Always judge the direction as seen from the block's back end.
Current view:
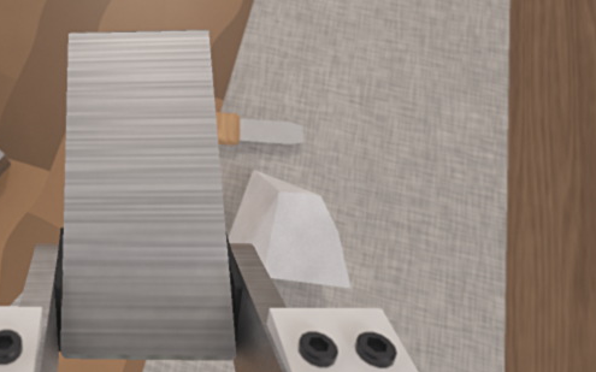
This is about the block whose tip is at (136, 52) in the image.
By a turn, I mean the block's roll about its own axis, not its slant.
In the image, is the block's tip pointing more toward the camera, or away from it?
away
